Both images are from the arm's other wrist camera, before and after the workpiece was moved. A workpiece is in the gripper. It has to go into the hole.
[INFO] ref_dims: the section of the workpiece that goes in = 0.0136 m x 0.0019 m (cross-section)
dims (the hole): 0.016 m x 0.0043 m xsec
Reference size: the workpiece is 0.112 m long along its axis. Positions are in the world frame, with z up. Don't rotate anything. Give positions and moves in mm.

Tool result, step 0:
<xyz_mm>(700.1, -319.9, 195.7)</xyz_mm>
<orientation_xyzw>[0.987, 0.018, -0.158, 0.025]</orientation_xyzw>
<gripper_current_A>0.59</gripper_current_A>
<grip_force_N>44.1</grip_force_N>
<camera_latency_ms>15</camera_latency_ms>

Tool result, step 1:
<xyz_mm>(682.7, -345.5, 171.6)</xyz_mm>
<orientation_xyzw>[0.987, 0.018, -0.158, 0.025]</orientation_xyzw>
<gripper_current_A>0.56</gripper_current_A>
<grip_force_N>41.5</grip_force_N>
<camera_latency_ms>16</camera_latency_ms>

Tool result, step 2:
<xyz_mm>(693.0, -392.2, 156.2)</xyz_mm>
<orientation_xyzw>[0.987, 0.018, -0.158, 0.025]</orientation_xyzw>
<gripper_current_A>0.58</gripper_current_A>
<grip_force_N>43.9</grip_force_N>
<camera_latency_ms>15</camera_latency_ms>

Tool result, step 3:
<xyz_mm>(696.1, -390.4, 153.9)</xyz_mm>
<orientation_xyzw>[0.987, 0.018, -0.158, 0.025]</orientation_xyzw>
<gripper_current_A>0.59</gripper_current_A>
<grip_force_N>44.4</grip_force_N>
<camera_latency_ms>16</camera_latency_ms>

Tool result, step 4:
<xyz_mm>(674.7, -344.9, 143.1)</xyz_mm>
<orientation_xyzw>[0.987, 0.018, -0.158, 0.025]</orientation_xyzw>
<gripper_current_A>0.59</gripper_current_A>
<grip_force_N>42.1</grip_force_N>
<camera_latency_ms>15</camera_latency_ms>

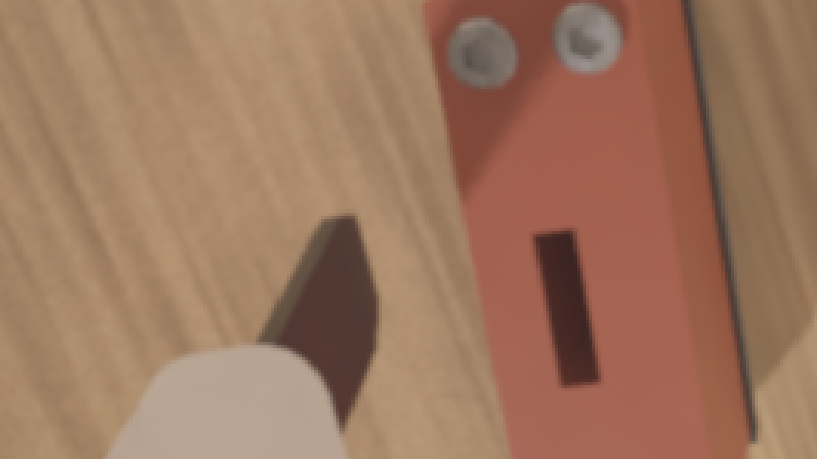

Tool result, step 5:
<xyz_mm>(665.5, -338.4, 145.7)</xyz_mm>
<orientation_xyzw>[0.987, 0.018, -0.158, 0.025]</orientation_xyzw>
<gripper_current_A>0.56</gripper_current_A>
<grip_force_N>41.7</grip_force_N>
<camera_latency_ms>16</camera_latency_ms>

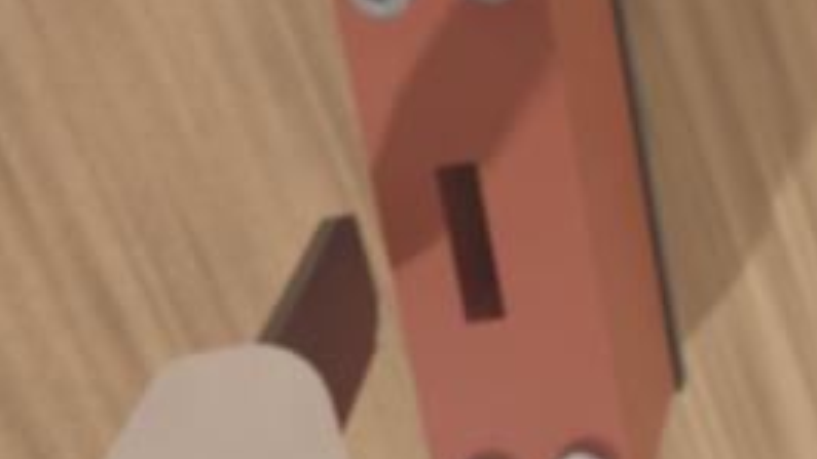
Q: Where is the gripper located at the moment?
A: (665.5, -338.4, 145.7)
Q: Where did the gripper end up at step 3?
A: (696.1, -390.4, 153.9)
